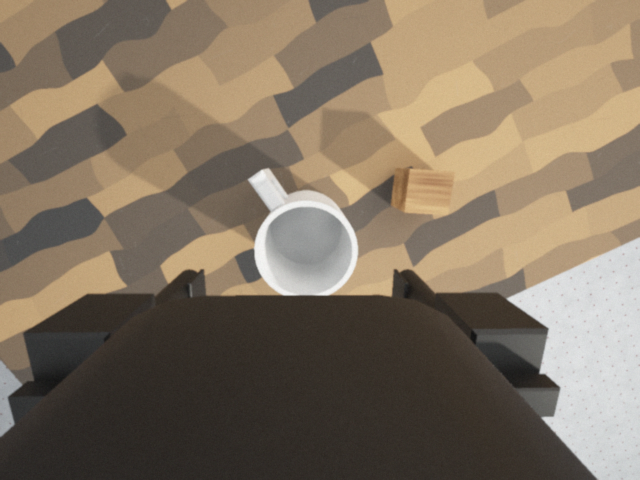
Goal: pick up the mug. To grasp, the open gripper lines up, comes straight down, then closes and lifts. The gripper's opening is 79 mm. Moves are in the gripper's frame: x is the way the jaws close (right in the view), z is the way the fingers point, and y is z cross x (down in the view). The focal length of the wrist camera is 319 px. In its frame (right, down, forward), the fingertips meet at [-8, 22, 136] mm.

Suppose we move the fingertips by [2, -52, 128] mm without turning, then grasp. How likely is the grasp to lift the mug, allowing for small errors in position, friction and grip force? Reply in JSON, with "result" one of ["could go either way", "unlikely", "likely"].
{"result": "unlikely"}

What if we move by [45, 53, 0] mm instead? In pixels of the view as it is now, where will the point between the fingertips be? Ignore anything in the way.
[394, 394]

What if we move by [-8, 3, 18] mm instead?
[285, 281]

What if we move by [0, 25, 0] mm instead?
[300, 342]

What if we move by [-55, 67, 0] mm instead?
[183, 423]
